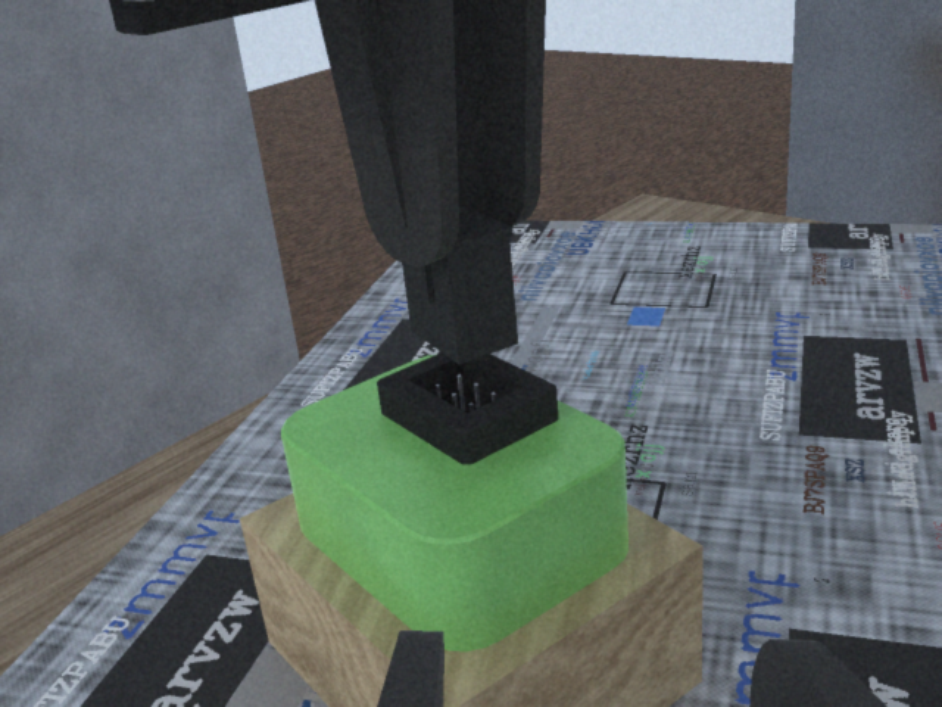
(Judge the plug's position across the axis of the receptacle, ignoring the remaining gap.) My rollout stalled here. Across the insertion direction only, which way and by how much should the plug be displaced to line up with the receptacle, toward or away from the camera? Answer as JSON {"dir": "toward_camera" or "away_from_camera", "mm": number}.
{"dir": "toward_camera", "mm": 4.7}

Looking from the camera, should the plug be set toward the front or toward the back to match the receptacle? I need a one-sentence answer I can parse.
It should be set toward the front.

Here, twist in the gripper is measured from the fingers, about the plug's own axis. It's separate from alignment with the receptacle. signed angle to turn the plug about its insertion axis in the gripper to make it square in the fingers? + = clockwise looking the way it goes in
-13.8°

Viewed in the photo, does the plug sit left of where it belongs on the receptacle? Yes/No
No

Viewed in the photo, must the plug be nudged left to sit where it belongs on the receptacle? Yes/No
Yes

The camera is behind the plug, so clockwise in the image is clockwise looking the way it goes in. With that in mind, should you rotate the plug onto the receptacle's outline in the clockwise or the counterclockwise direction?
Rotate it in the counterclockwise direction.

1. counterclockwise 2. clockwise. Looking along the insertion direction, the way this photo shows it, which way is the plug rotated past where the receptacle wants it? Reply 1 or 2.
2

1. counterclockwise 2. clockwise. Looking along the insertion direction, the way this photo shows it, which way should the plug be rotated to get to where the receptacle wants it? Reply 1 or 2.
1
